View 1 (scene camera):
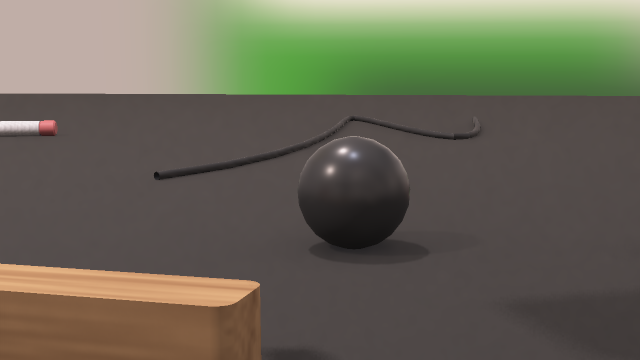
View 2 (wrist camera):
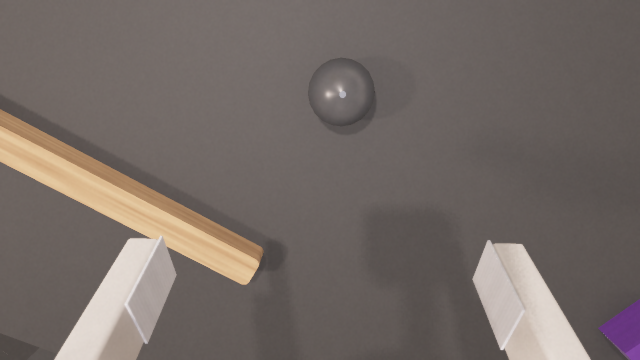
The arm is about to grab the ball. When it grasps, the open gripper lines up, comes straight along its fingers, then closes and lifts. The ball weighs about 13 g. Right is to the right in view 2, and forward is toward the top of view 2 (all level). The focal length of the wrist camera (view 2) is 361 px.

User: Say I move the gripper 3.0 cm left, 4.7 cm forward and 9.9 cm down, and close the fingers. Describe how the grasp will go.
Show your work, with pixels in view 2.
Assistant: Open fingertips: (182, 73) and (347, 74)
Their height above the table: 2.4 cm
Way in: a finger hits the ball at (348, 99).
Answer: A finger hits the ball on the way in.
